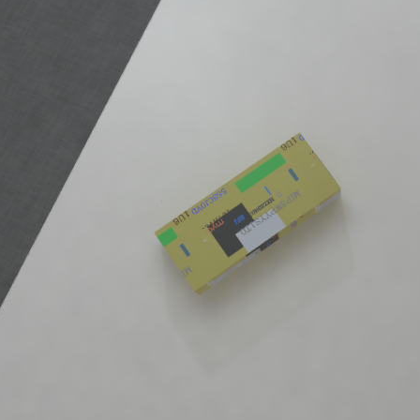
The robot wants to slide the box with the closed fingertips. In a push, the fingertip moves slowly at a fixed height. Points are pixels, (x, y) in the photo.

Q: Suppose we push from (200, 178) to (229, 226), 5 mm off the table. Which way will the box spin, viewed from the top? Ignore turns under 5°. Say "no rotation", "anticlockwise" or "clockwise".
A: anticlockwise
